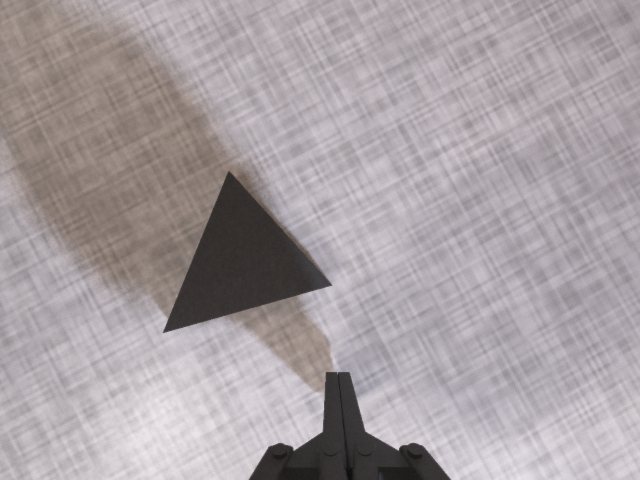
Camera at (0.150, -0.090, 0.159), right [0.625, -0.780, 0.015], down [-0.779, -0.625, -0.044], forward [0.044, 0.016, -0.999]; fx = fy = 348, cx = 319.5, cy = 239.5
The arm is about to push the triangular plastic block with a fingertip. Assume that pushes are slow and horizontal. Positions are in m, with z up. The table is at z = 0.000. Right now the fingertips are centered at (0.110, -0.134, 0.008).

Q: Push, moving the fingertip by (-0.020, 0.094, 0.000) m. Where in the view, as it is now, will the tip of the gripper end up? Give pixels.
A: (137, 290)

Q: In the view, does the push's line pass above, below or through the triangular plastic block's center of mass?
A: Below it

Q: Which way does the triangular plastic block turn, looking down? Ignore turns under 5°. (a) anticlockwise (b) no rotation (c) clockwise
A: c
